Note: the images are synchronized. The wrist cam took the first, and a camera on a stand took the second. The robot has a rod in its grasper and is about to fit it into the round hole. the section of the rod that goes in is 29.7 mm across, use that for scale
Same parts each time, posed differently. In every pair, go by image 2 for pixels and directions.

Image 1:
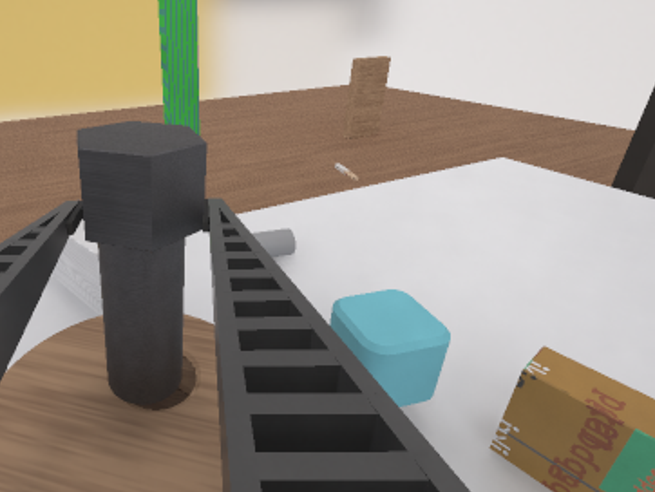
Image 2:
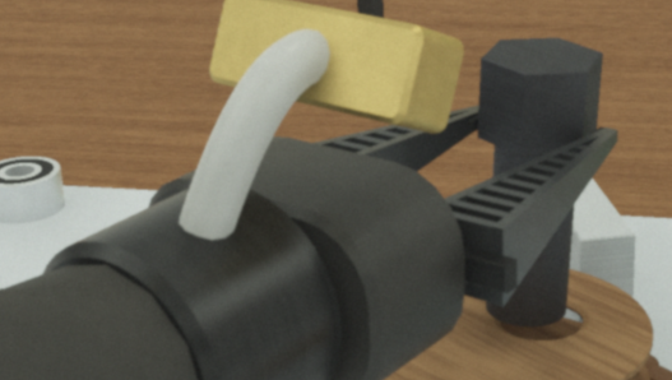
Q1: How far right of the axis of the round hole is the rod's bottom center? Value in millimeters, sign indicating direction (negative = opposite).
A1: -5.7

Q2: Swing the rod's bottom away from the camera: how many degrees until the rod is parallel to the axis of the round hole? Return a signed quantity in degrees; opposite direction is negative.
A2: 0

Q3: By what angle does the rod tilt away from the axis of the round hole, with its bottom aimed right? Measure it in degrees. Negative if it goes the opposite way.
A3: -3

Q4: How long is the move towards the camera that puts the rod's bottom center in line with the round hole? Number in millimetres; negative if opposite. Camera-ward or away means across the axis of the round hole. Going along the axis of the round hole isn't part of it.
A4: 0.2

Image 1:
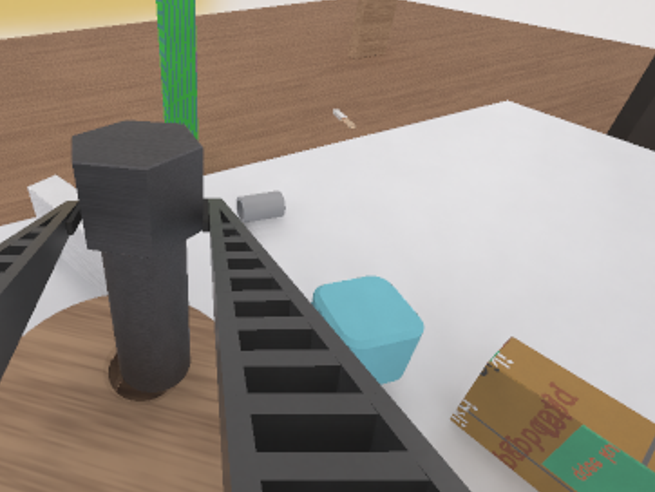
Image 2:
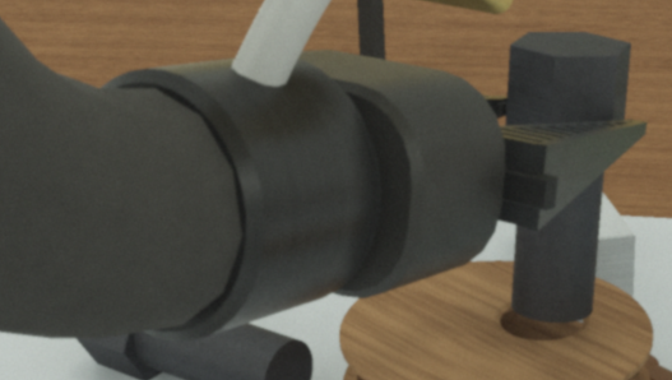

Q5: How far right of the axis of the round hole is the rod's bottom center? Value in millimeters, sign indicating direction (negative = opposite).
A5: 3.7

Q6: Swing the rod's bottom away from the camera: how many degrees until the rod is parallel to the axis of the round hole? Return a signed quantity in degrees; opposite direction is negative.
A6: 5

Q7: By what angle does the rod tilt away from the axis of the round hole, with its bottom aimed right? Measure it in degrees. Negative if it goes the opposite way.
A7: -3

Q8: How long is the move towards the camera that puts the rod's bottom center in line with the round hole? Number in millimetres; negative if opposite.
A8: -5.2

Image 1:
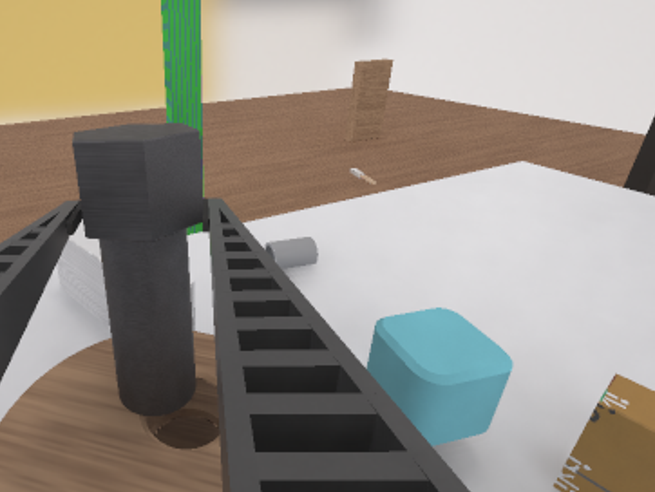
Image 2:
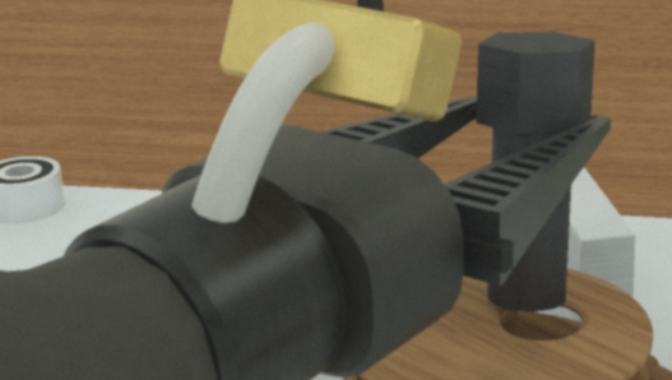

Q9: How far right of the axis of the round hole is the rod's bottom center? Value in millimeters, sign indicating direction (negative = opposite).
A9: -5.7

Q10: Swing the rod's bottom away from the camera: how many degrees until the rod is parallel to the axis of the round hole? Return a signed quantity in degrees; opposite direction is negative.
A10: 7

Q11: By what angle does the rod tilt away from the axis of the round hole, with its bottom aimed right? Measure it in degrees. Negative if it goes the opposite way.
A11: -2

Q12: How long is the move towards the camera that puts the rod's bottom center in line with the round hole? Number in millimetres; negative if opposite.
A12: 12.7

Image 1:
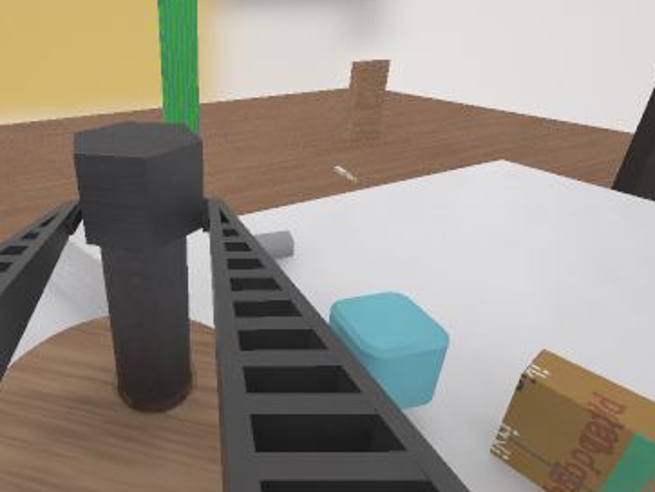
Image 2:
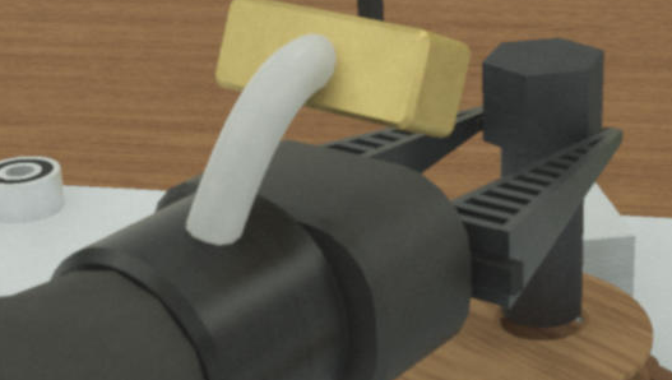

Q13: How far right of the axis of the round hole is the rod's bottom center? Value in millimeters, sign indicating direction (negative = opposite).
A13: 0.0

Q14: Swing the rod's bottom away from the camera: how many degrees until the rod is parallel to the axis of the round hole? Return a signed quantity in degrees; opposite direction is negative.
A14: 0

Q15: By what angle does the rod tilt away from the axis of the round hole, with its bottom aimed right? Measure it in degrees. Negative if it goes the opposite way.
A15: 0

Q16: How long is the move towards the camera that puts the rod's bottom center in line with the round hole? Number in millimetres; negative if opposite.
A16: 0.0

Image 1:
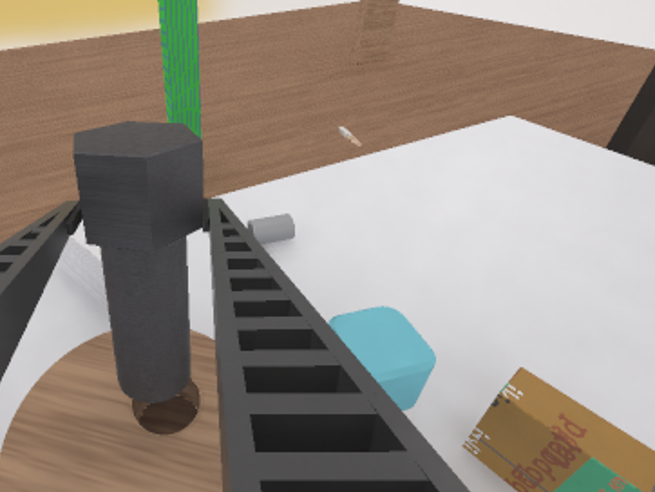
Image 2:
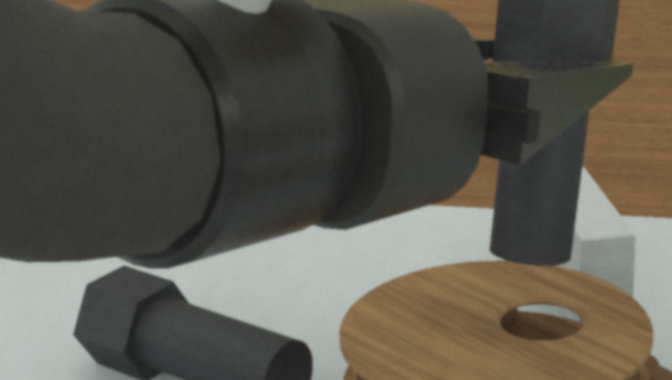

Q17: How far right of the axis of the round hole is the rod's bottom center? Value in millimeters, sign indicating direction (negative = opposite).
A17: -4.3

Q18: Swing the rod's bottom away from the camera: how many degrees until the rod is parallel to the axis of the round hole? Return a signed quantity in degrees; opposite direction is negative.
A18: 9

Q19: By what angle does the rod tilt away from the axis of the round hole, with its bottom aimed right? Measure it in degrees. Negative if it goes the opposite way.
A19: -6

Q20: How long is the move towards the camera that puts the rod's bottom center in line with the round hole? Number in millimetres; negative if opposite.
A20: -2.9
